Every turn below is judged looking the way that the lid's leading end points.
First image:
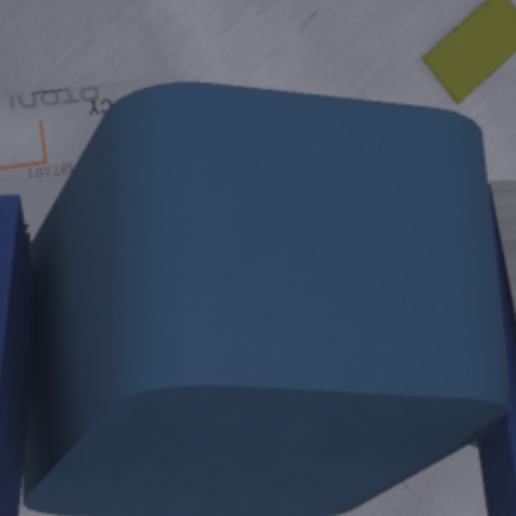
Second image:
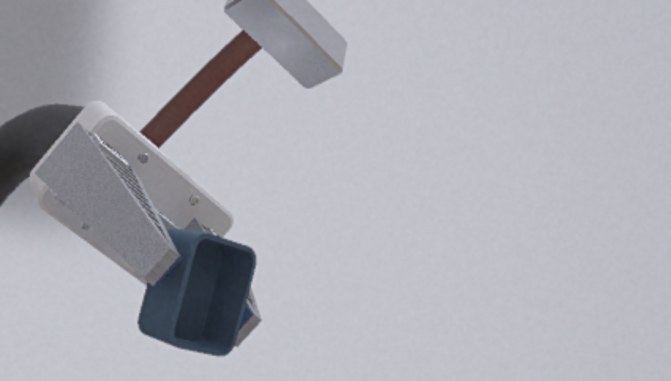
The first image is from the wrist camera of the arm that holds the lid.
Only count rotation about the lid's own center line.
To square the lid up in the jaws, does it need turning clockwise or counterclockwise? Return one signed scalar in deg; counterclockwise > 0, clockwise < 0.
19
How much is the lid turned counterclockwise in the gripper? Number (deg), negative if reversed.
-19
